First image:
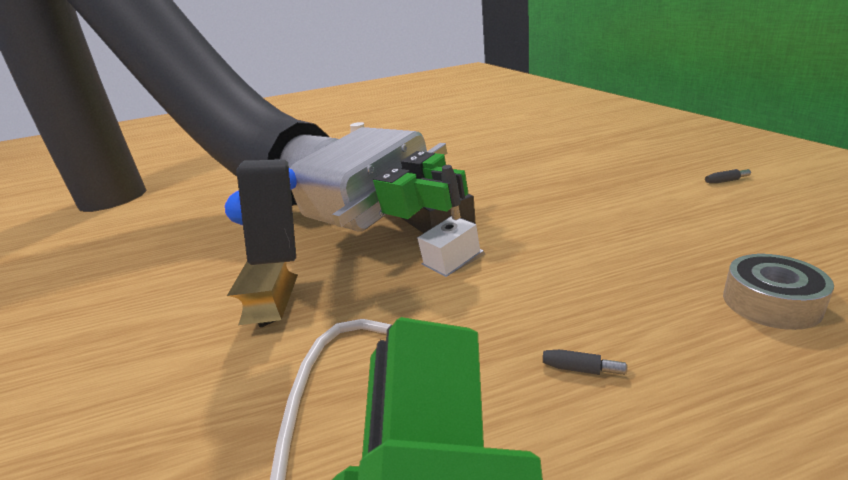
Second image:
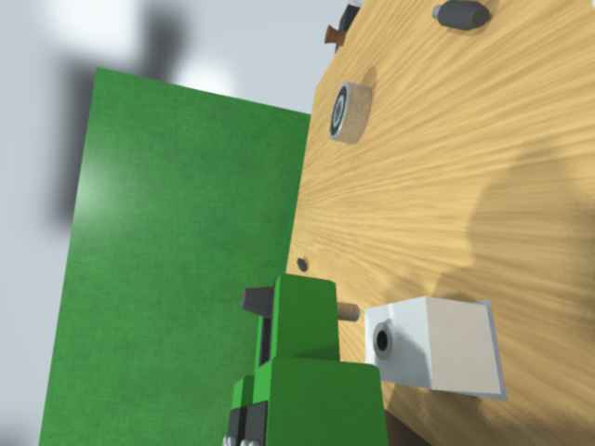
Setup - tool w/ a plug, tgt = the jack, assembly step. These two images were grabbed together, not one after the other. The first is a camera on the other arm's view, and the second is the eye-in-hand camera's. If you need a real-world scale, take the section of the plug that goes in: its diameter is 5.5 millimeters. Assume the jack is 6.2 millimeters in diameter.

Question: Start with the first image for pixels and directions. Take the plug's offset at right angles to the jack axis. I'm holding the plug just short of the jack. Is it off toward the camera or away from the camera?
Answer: It's off toward the camera.
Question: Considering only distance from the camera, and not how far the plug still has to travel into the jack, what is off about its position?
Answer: It is too close to the camera
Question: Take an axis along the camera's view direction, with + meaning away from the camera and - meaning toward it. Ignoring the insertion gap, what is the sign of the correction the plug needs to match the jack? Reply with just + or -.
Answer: +
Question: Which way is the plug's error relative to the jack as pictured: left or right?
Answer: Right
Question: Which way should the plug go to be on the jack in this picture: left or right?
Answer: left
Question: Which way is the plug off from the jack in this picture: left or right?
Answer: right
